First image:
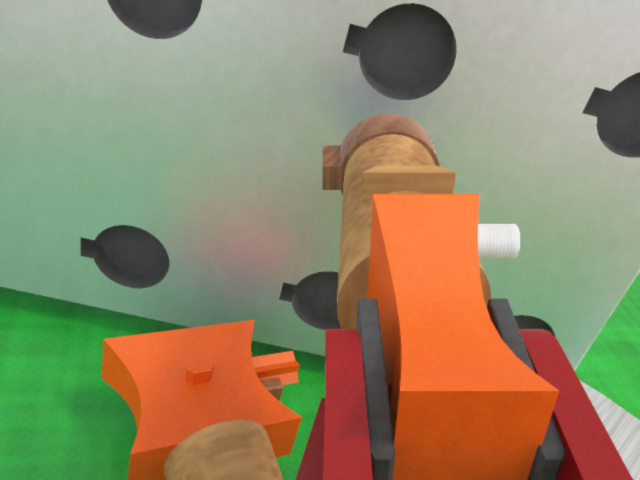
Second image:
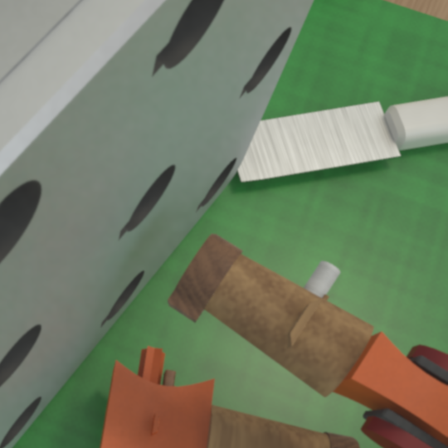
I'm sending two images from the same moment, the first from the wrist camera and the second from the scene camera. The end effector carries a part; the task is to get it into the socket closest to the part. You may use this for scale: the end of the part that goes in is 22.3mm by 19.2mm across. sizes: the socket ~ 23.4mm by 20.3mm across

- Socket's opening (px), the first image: x=407, y=53
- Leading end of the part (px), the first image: x=385, y=156
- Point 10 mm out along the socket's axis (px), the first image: x=410, y=69
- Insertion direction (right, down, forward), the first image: [0.06, -0.55, 0.83]
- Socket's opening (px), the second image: x=151, y=198
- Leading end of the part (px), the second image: x=192, y=262
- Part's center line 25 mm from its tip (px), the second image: x=275, y=315
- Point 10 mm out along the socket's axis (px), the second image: x=183, y=221
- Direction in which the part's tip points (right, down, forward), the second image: [-0.82, -0.54, 0.20]
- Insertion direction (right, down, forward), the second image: [-0.78, -0.58, 0.23]
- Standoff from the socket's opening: 1.63 cm
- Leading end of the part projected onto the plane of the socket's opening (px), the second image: x=143, y=227
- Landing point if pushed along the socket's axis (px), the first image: x=383, y=124
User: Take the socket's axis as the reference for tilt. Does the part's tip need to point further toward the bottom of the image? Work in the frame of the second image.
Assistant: No
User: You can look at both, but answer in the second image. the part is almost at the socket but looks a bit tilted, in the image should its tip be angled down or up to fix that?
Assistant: its tip should be angled up.
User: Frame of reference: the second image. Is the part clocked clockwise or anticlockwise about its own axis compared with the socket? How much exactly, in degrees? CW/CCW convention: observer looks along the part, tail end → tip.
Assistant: Anticlockwise, 13.2°
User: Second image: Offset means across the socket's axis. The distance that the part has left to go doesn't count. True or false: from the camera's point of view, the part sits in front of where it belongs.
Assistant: False
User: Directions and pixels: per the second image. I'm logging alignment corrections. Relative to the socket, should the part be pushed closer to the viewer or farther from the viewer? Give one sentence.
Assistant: It should be pushed closer to the viewer.
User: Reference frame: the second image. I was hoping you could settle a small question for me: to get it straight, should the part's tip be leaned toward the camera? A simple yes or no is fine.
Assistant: No
